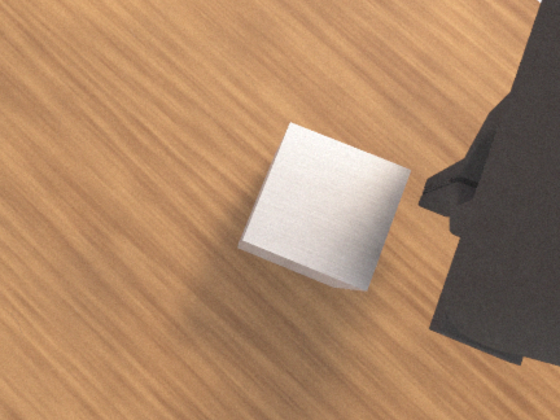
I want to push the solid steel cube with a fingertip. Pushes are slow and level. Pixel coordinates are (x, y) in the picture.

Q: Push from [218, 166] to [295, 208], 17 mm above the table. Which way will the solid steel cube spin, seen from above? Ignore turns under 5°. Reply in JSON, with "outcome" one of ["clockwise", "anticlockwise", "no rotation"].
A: {"outcome": "no rotation"}

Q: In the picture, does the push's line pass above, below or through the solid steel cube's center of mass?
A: Through it

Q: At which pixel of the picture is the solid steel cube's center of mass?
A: [314, 213]

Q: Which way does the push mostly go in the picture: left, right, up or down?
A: right
